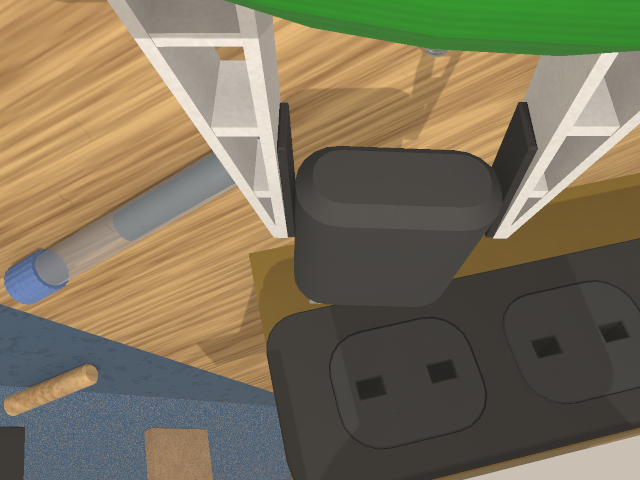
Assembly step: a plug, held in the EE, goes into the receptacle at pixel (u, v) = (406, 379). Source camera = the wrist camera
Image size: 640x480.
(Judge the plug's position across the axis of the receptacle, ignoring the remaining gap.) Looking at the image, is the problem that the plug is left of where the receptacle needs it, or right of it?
It's left of it.

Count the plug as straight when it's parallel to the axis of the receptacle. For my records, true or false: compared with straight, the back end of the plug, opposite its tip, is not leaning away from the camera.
True

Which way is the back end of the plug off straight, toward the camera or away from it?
Toward the camera, by 3°.

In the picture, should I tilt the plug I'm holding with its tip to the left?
No

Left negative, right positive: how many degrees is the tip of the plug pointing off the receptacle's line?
-5°

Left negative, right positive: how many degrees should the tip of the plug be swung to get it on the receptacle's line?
5°

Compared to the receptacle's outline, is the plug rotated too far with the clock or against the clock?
with

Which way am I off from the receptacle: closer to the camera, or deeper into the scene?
Deeper into the scene.

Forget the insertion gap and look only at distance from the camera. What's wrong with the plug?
Too far from the camera.

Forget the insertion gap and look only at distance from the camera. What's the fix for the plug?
Move it toward the camera.
